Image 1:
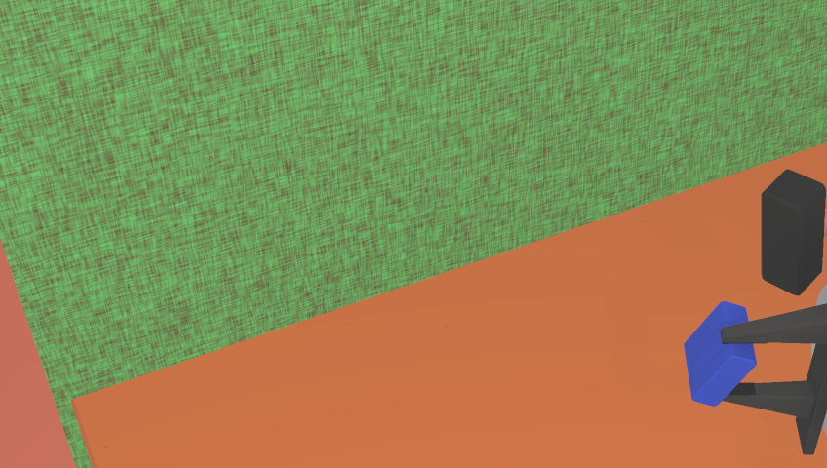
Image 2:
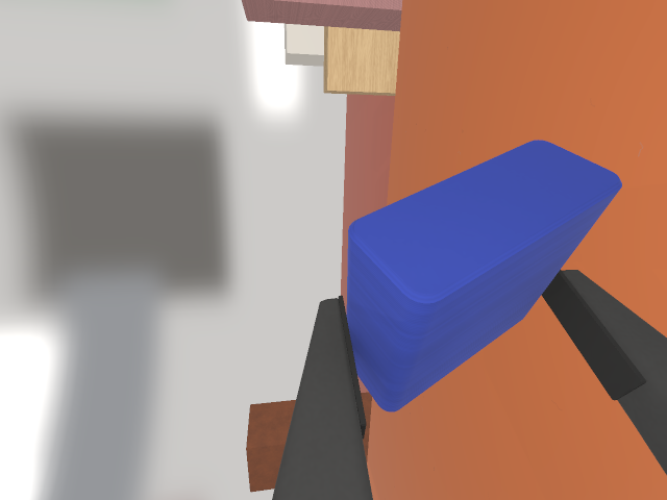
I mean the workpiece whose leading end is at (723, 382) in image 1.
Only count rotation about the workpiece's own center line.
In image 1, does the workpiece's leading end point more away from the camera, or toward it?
Toward
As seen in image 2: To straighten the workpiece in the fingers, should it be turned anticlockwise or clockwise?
Clockwise
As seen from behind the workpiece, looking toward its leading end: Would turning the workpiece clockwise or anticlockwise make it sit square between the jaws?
Clockwise
